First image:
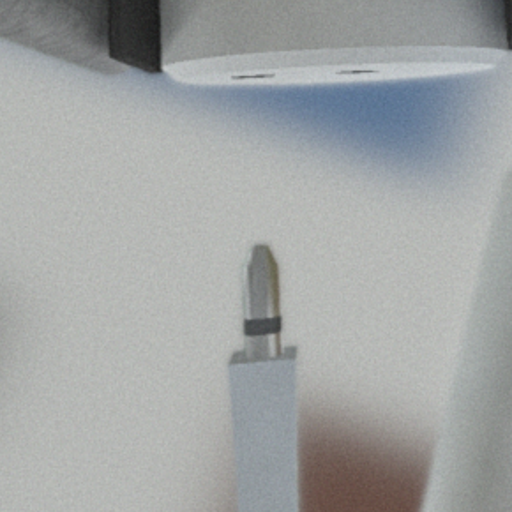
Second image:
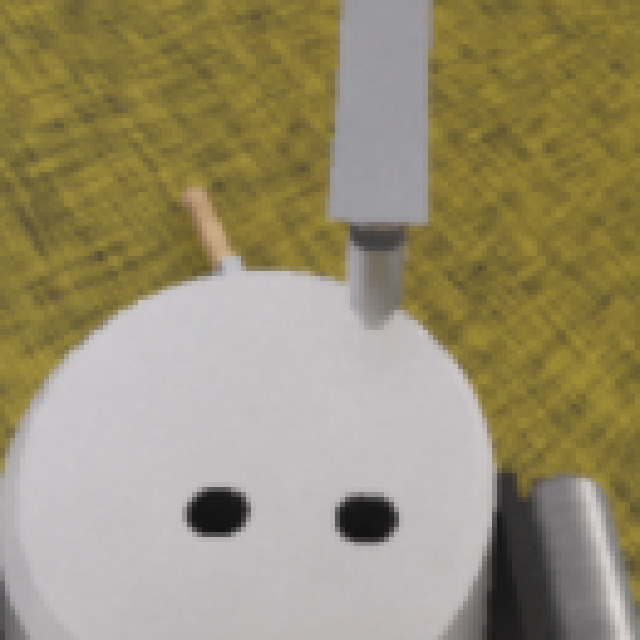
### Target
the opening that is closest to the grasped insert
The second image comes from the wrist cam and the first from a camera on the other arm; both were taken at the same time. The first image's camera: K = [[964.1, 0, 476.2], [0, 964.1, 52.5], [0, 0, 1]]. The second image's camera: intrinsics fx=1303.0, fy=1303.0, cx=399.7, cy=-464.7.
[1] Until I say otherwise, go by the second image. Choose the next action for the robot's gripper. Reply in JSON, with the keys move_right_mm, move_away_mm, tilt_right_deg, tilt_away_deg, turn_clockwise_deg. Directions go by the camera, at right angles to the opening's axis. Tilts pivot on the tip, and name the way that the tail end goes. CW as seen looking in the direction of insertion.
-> {"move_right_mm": 0.0, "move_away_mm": 0.0, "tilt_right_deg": 0, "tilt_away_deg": 0, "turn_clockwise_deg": 0}
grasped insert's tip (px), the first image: x=259, y=244
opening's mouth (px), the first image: x=253, y=76
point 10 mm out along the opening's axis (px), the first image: x=256, y=153
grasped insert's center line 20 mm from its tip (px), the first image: x=265, y=403
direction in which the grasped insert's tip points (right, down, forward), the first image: [-0.06, -1.00, 0.07]
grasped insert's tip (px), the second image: x=373, y=322
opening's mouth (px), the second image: x=366, y=518
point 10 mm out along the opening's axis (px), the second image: x=369, y=429
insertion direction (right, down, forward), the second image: [-0.04, 0.97, 0.24]
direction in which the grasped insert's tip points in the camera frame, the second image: [-0.04, 0.97, 0.24]
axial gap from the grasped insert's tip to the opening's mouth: 22 mm
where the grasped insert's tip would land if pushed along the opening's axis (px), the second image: x=366, y=518
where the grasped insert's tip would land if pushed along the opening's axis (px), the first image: x=253, y=76
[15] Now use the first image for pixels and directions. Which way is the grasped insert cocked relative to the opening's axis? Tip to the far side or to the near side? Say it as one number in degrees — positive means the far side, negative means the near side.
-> 0
